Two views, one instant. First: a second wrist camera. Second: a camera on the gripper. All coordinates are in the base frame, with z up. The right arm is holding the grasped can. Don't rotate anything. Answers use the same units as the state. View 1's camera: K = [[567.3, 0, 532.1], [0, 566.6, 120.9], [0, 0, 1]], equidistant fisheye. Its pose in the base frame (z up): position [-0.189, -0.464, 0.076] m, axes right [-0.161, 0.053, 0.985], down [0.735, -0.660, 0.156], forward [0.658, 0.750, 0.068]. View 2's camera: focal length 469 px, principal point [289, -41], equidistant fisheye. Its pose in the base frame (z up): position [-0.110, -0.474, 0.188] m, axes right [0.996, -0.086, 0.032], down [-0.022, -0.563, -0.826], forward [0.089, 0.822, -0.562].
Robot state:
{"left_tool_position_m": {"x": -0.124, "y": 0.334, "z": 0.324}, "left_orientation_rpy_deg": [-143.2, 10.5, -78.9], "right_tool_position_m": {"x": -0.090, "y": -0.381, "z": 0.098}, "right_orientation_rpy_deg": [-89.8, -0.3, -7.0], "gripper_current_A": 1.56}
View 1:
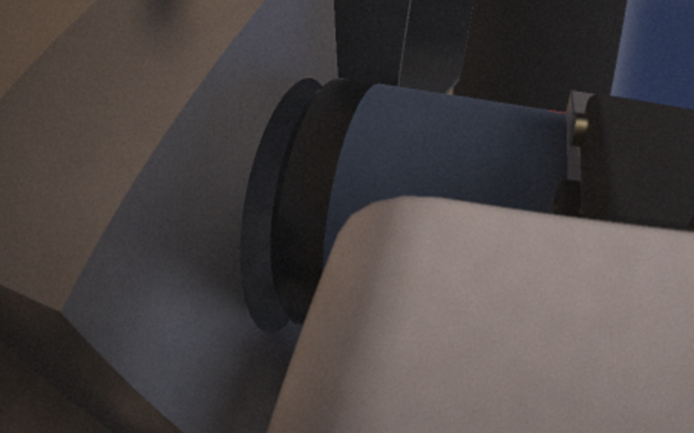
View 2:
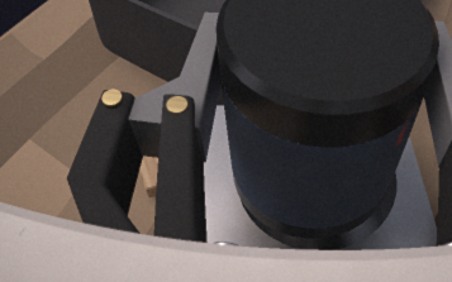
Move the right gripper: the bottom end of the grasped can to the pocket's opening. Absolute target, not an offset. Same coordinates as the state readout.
{"x": -0.087, "y": -0.382, "z": 0.093}

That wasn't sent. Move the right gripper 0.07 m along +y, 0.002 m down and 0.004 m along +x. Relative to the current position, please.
{"x": 0.004, "y": 0.070, "z": -0.002}

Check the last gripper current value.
1.56 A
